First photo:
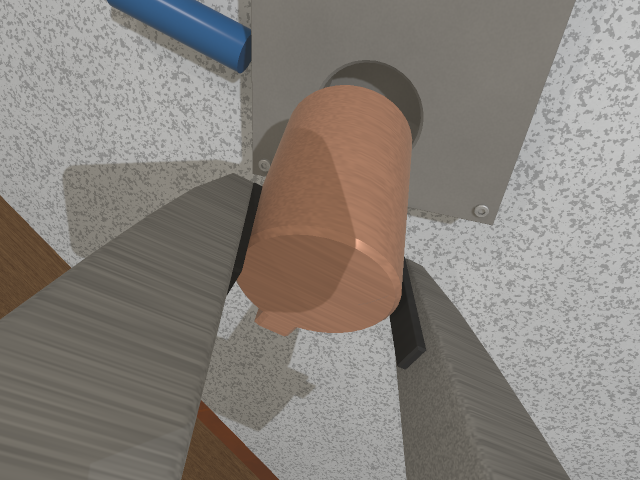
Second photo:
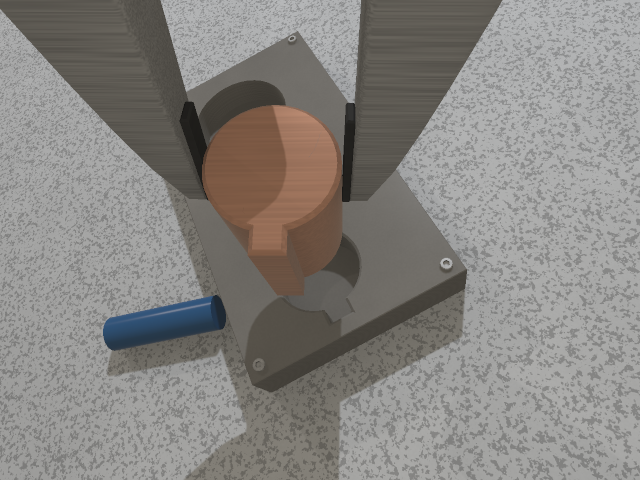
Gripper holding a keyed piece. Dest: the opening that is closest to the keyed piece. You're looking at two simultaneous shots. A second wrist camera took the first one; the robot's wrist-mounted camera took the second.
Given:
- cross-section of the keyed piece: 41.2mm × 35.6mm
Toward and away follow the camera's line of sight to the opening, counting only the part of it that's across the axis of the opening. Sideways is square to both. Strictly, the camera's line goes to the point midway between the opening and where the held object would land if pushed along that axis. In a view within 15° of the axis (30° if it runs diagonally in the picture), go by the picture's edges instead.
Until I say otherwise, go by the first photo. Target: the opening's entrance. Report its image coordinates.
(366, 118)

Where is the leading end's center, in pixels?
(348, 141)

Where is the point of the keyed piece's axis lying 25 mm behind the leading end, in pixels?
(335, 200)

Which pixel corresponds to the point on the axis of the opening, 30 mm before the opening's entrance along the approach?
(345, 153)

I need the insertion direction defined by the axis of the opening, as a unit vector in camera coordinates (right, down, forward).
[0.28, -0.55, 0.79]

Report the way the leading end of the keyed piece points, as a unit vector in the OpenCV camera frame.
[0.18, -0.73, 0.66]

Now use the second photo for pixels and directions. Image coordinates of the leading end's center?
(293, 231)

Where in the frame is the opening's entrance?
(316, 268)

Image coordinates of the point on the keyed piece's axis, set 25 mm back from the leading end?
(284, 205)

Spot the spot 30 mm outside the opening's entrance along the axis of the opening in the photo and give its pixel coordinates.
(295, 236)

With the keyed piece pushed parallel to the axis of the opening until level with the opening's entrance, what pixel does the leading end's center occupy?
(313, 261)

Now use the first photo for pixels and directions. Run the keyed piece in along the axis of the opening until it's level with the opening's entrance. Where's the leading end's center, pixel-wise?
(368, 109)

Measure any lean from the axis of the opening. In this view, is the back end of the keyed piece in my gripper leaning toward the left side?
No

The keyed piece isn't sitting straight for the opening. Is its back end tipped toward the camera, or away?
Away

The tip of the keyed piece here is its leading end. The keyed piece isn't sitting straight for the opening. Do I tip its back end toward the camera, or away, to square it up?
Toward

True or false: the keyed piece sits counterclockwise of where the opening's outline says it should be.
False.

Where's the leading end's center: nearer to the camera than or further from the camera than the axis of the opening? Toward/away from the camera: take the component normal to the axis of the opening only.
nearer

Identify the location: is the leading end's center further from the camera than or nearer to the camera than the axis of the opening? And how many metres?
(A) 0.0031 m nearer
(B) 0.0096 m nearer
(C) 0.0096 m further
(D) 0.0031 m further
A
